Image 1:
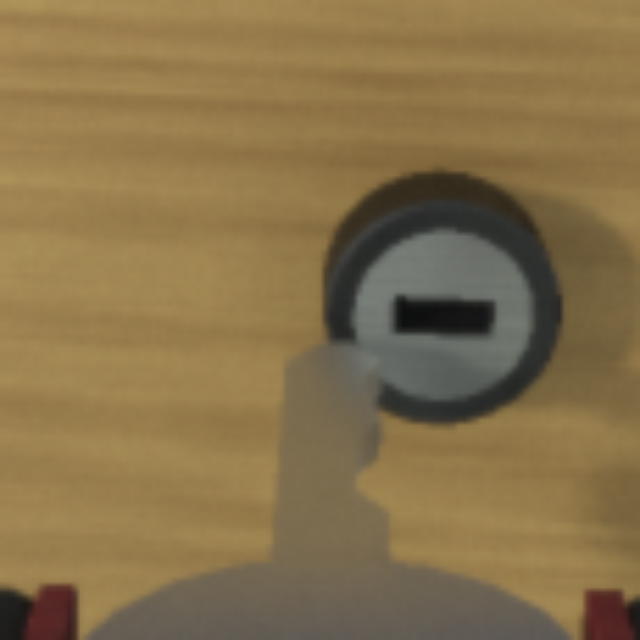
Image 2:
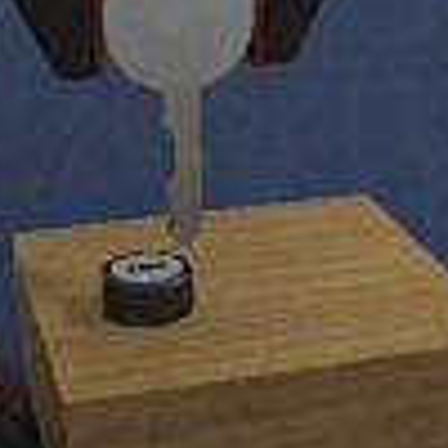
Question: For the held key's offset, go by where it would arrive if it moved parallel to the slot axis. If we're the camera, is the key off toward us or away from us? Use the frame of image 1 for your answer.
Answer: away from us

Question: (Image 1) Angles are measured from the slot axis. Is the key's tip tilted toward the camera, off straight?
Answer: Yes.

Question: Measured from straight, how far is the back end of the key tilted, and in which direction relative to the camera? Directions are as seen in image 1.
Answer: 3.7°, away from the camera

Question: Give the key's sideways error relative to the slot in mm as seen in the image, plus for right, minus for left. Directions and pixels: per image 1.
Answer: -8.1 mm

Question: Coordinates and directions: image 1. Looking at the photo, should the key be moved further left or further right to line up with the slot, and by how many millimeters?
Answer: Further right, 8.1 mm
